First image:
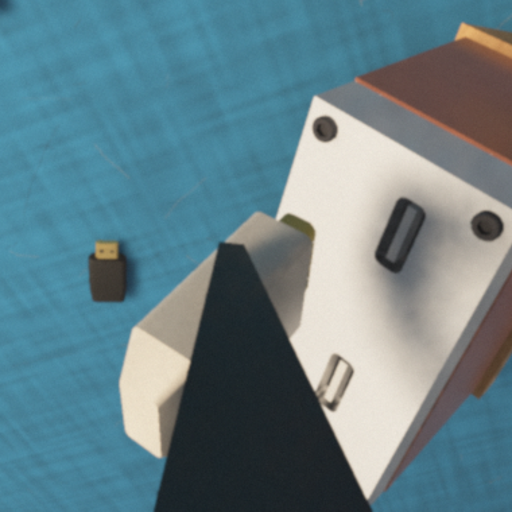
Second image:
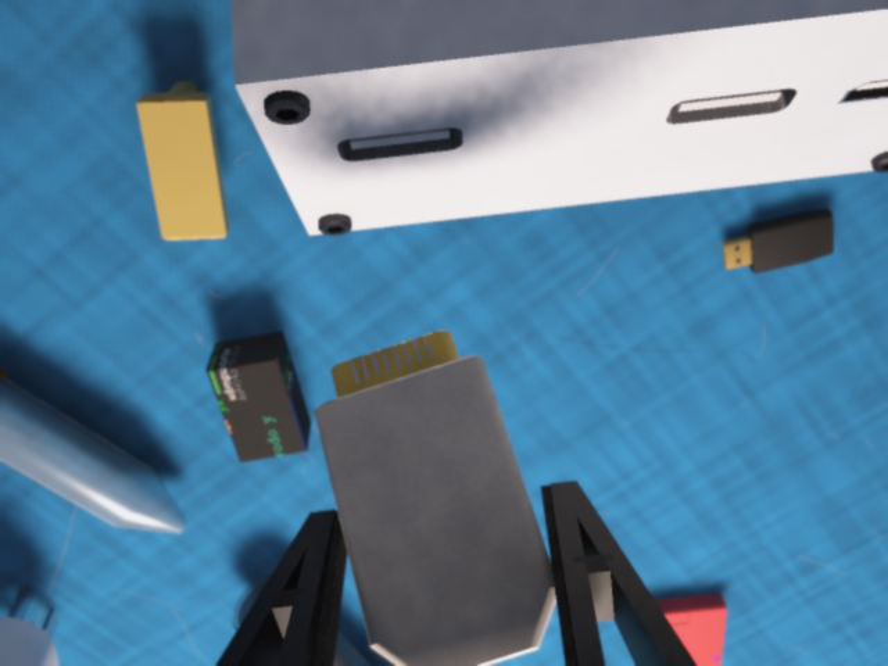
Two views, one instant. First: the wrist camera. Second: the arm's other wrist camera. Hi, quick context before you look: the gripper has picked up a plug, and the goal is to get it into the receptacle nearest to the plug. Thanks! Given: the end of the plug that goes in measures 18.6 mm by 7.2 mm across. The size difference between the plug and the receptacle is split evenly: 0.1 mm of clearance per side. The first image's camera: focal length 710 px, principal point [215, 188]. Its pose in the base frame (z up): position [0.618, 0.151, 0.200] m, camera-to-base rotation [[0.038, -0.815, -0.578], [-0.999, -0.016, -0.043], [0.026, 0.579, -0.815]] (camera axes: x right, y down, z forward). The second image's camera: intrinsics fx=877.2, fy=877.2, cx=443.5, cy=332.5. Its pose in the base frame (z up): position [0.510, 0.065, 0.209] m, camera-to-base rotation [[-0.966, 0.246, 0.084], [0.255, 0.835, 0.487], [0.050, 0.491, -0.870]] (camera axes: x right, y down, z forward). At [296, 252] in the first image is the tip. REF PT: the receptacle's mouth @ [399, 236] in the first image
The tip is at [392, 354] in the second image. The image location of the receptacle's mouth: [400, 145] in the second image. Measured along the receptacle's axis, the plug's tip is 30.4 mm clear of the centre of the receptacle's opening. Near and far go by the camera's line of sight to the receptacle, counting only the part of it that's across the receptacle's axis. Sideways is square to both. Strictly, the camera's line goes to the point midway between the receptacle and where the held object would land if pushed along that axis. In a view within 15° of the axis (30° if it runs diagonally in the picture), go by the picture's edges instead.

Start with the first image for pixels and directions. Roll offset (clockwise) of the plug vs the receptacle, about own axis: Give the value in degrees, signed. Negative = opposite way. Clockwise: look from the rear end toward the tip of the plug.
-5
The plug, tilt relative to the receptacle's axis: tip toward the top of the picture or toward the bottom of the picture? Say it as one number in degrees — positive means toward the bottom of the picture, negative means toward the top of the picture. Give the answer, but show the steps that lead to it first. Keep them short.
Tip at [296, 252]
30 mm back along its center line: [201, 354]
If it were straight, that would be at [186, 319]
The difference has a component of 37.4 px toward the bottom of the picture
At about 6.13 px/mm, that's 37.4 / 6.13 = 6.1 mm
Its rear end leans asin(6.1 / 30) = 12° that way, so its tip points toward the top of the picture
Answer: -12
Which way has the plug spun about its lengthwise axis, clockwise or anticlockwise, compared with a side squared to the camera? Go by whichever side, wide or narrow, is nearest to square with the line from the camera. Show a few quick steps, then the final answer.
Across its tip, its midline runs from [280, 244] to [312, 260]
Square to the camera, that would run from [282, 239] to [310, 265]
So it's rolled about 24° anticlockwise
Answer: anticlockwise
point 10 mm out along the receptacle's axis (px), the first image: [375, 252]
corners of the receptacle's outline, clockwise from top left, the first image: [399, 193], [428, 211], [398, 277], [371, 258]
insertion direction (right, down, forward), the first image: [0.68, -0.31, 0.67]
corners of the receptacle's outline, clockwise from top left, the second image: [334, 140], [462, 125], [463, 149], [342, 163]
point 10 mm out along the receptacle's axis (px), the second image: [407, 206]
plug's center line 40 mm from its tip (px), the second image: [469, 624]
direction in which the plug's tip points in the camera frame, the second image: [-0.28, -0.88, 0.39]
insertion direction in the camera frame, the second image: [-0.11, -0.96, 0.26]
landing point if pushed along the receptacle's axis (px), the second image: [374, 169]
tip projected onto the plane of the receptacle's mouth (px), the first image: [379, 201]
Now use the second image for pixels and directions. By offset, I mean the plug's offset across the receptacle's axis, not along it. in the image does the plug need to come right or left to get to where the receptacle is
right
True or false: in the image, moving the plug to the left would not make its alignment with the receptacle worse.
False
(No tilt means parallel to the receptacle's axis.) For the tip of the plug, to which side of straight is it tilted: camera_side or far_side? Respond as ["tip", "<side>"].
["tip", "far_side"]
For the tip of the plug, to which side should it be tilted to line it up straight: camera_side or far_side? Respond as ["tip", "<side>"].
["tip", "camera_side"]
